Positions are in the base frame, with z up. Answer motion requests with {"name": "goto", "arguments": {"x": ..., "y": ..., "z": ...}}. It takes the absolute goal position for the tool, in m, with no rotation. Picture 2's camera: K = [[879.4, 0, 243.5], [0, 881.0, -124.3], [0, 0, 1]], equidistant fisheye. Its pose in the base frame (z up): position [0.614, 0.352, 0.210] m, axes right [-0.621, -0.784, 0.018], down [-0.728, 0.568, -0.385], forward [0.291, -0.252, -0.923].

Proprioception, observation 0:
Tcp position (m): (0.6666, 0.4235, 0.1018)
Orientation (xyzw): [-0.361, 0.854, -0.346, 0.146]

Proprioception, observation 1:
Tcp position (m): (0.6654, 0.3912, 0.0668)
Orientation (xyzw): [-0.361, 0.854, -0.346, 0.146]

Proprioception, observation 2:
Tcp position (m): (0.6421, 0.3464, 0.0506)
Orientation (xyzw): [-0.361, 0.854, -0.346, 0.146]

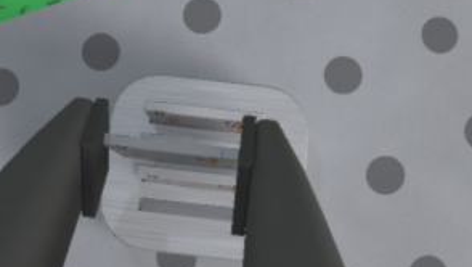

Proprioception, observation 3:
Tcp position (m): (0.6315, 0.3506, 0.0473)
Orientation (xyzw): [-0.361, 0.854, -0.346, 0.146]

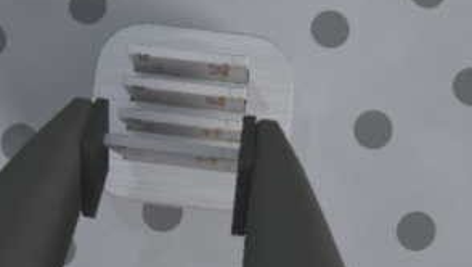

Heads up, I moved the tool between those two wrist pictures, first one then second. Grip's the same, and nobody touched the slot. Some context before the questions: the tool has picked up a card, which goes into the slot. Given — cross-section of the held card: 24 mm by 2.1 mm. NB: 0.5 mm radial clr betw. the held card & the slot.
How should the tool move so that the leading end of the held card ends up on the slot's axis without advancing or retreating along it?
{"name": "goto", "arguments": {"x": 0.6317, "y": 0.3505, "z": 0.0473}}
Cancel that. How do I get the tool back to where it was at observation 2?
{"name": "goto", "arguments": {"x": 0.6421, "y": 0.3464, "z": 0.0506}}
